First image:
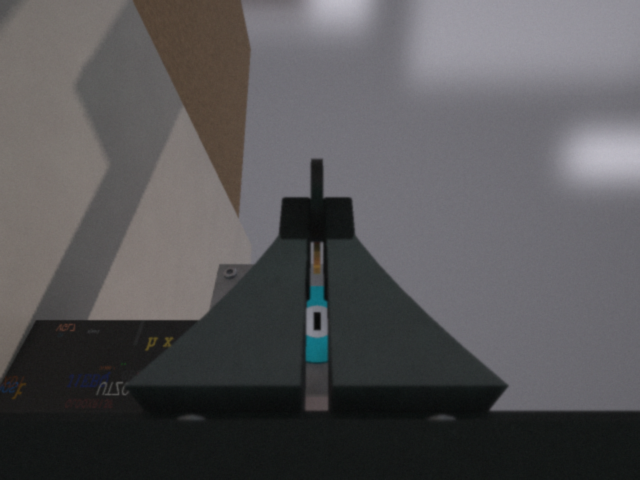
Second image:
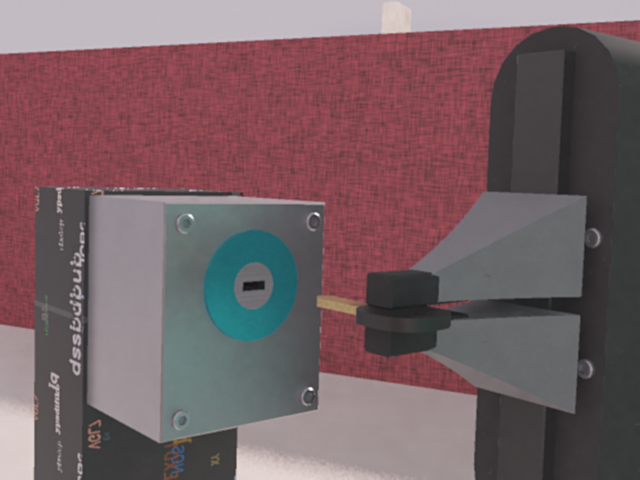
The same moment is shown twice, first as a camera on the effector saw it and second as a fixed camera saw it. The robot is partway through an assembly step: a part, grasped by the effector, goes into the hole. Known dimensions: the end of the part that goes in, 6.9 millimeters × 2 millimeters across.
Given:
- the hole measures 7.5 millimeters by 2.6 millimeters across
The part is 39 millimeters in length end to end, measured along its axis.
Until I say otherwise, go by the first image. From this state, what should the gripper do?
It's lined up and straight, so slide it straight in.
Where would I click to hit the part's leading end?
[317, 271]
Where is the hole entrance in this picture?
[317, 321]
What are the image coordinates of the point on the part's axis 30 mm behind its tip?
[316, 197]
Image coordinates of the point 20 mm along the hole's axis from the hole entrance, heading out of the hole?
[317, 287]
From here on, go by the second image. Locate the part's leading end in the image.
[320, 299]
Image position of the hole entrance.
[253, 285]
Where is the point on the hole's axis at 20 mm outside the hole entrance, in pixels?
[298, 295]
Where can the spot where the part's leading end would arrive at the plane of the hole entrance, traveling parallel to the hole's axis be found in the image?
[254, 285]
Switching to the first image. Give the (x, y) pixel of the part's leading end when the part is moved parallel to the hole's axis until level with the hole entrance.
[317, 321]
